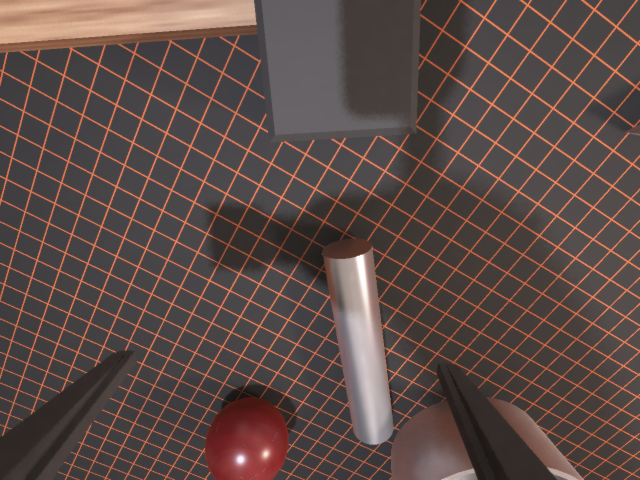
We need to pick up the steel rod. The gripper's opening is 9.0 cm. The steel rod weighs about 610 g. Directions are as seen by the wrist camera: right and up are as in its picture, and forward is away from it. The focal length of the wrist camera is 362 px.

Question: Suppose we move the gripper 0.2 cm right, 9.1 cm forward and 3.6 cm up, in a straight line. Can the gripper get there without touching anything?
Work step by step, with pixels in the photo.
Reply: Path of the gripper's tip: (286, 361) to (305, 241)
Height above the table: 10.9 cm to 1.1 cm
Nothing is in the way.
Answer: Yes

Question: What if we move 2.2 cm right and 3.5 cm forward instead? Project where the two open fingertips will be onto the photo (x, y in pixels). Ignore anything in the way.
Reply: (235, 327) and (462, 336)

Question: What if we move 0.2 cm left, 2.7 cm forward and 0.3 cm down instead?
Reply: (167, 341) and (407, 350)

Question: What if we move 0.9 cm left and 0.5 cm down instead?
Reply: (107, 370) and (407, 382)

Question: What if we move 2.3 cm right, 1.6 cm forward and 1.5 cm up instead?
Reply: (227, 298) and (489, 308)

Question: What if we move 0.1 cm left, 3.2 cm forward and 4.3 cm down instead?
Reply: (175, 439) and (407, 449)

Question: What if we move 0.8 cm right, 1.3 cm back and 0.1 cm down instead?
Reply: (143, 376) and (485, 389)

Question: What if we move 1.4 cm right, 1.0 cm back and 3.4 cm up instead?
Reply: (167, 241) and (498, 253)
